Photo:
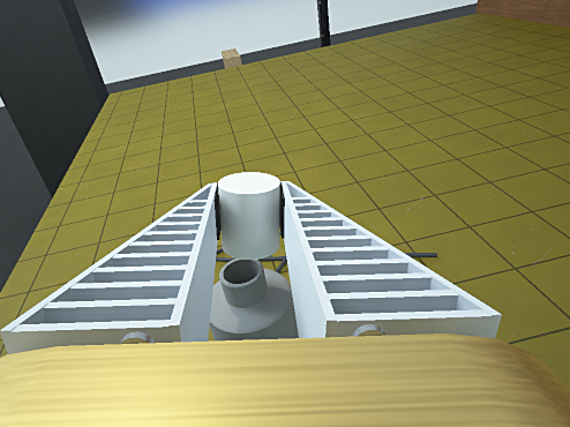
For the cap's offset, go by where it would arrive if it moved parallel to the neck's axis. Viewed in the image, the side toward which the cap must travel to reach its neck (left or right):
Left

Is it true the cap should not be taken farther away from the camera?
No

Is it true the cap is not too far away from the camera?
Yes

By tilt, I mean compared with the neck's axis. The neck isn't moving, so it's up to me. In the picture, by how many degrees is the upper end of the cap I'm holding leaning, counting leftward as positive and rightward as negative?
-10°

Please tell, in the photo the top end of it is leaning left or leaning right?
right

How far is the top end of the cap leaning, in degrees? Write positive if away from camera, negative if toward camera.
+7°

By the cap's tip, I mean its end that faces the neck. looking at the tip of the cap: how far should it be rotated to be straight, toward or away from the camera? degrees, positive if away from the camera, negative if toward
+7°
